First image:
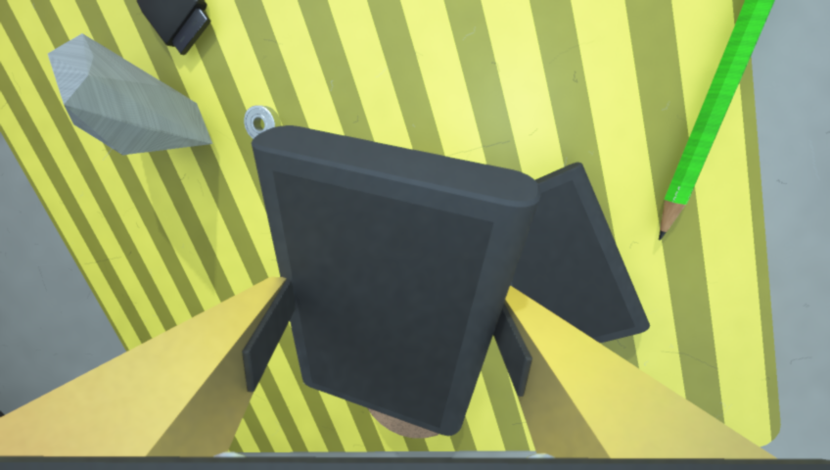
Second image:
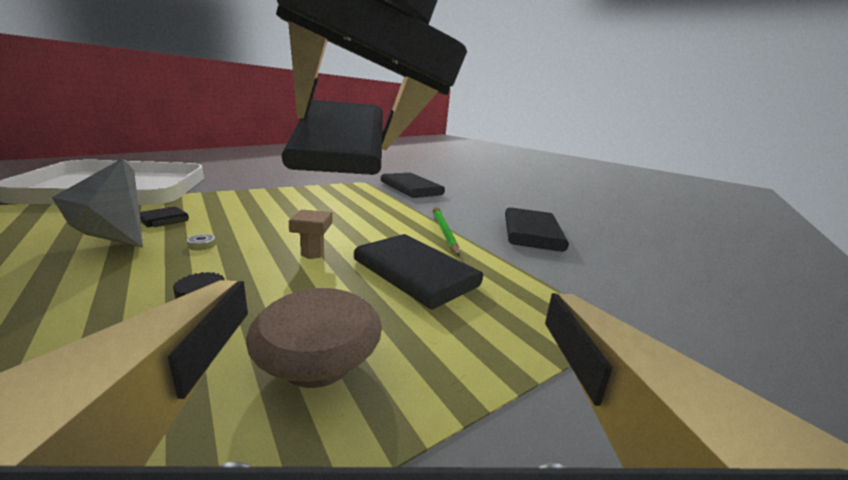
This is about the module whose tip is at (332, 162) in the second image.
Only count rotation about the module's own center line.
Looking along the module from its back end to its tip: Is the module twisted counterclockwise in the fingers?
no

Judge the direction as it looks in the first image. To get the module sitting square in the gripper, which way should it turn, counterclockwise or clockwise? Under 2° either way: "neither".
counterclockwise
